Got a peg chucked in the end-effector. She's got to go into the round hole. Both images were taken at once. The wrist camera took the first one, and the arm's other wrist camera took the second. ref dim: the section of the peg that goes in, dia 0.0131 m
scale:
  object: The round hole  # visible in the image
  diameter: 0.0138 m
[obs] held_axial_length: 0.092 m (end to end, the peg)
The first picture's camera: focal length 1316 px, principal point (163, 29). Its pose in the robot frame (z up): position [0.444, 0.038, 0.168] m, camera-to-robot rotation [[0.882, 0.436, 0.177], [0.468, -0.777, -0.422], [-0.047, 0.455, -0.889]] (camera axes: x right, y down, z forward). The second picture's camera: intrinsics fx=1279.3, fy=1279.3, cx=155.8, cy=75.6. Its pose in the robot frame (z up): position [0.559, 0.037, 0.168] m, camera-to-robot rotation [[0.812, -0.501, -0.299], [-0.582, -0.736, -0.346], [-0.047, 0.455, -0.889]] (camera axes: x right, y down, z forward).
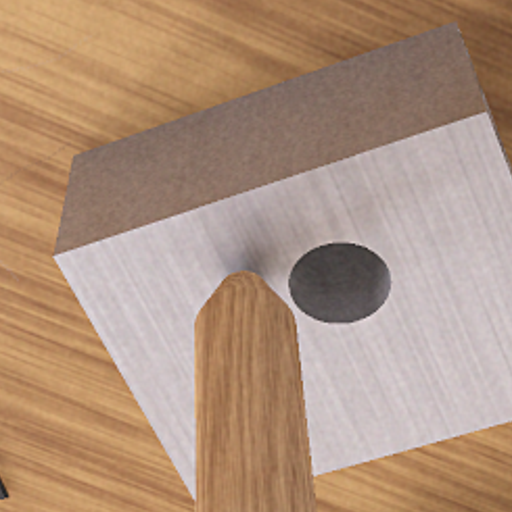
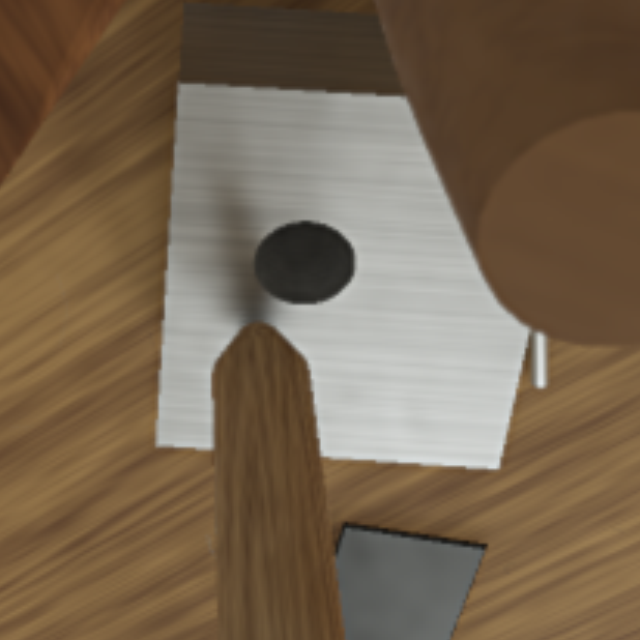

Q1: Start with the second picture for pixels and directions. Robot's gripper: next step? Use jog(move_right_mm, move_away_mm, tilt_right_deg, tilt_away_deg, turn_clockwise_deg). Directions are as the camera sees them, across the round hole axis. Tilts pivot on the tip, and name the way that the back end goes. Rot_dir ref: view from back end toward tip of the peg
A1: jog(7.0, -11.0, -1, 1, 0)
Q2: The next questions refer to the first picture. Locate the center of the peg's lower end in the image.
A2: (243, 289)
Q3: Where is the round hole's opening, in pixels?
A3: (339, 283)
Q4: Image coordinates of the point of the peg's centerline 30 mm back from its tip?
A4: (252, 458)
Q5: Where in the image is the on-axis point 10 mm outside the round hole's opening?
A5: (345, 332)
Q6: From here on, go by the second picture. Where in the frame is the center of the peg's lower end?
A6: (258, 340)
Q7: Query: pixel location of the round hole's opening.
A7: (304, 263)
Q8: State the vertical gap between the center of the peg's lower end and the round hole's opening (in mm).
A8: 2 mm
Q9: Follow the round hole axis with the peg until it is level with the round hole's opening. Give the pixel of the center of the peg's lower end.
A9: (257, 331)
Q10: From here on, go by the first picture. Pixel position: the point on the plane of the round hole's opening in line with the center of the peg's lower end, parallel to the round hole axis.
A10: (242, 280)
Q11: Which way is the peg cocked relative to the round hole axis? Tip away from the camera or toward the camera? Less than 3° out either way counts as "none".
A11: none
